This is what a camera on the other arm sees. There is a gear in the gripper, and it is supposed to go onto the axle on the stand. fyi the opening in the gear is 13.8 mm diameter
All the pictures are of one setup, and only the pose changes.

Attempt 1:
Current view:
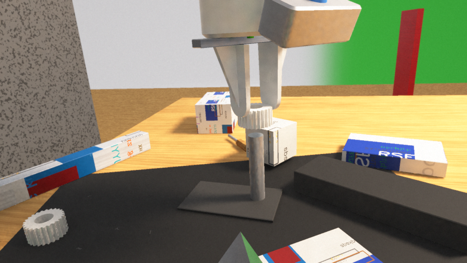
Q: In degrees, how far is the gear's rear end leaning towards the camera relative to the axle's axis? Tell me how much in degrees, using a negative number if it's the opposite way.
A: 0
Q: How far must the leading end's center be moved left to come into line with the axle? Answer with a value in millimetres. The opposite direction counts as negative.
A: 0
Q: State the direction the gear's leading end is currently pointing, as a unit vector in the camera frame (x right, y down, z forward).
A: [0.06, 0.95, 0.31]

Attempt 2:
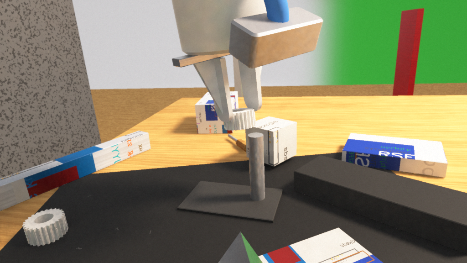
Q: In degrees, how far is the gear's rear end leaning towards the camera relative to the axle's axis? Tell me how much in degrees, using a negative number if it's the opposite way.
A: -6
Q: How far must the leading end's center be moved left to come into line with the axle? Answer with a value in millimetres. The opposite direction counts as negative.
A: -13
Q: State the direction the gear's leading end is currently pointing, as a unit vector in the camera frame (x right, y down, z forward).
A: [0.12, 0.97, 0.21]
